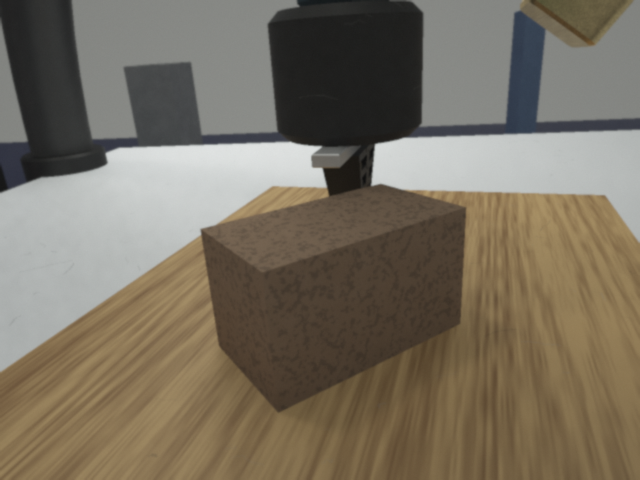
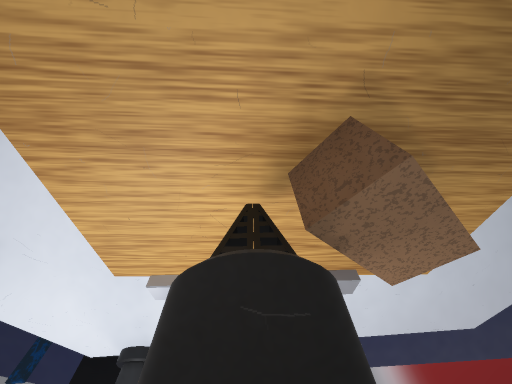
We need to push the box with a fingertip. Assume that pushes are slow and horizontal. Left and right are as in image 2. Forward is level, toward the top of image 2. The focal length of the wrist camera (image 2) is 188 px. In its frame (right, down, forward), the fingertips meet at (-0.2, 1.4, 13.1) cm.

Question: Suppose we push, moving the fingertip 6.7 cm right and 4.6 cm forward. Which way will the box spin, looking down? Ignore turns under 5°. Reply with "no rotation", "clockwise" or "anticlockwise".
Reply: clockwise

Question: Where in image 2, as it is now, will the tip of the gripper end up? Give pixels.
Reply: (372, 148)

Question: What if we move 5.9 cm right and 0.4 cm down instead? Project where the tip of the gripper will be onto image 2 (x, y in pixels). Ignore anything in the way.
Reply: (334, 206)

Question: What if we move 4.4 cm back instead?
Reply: (253, 249)
